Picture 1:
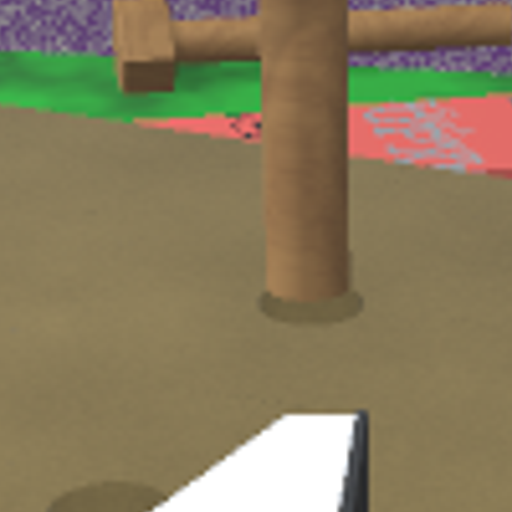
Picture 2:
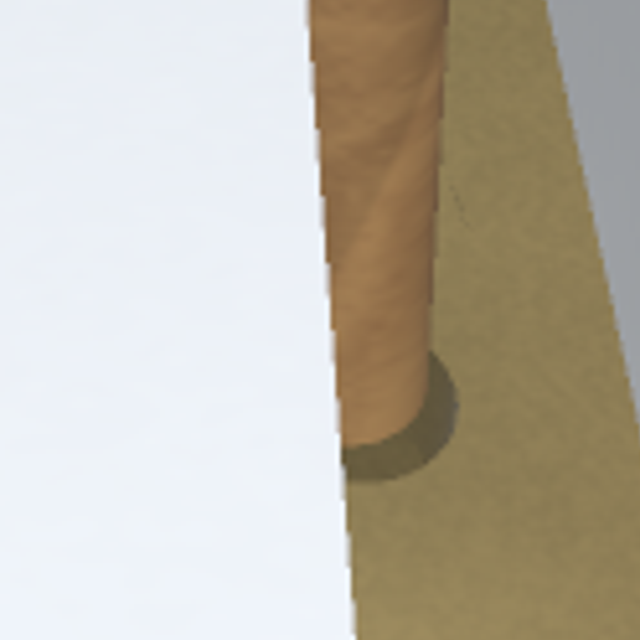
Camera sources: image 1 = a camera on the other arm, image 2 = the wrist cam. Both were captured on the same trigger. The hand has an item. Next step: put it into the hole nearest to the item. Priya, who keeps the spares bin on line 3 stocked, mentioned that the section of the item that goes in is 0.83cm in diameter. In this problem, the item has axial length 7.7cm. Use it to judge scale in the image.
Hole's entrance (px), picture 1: [311, 302]
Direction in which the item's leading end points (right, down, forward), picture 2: [0.00, 0.82, 0.58]
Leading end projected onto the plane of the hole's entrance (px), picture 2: [342, 401]
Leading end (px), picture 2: [345, 380]
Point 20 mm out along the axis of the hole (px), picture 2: [386, 114]
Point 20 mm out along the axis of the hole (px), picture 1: [309, 110]
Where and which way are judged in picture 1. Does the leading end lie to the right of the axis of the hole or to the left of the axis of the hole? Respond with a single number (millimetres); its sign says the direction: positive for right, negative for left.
-0.3
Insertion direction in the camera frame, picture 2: [-0.05, 0.82, 0.57]
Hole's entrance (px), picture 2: [353, 398]
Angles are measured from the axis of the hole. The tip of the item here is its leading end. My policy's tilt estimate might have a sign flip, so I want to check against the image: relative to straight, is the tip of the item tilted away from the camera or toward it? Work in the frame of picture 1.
The tip is tilted toward the camera.
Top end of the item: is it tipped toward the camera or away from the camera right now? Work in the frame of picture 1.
away
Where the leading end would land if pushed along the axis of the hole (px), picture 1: [308, 300]
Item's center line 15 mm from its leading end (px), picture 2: [352, 168]
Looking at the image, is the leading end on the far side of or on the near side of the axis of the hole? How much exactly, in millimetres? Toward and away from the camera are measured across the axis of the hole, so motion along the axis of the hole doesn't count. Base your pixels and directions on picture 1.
0.5 mm to the far side
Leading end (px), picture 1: [308, 285]
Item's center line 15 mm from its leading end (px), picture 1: [305, 139]
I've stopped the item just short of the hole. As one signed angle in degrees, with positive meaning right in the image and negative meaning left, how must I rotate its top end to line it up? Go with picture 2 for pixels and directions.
3°
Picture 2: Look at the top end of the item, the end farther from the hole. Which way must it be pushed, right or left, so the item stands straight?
Right
